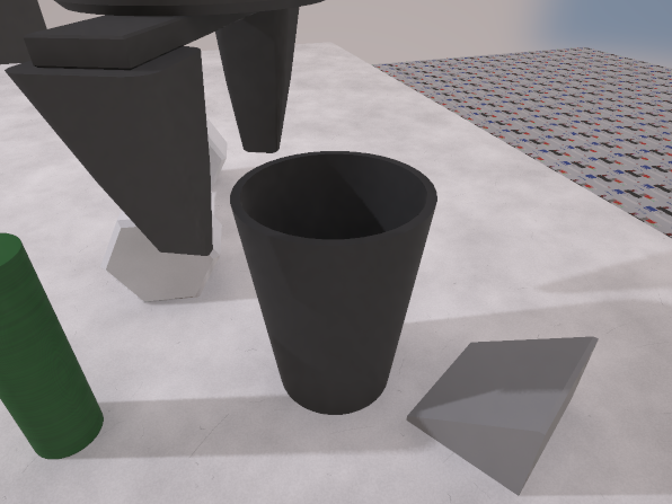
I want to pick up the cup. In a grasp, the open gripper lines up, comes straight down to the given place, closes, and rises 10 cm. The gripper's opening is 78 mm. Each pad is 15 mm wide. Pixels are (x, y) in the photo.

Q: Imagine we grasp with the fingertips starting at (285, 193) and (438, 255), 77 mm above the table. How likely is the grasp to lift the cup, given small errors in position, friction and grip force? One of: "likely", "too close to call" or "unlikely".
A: likely
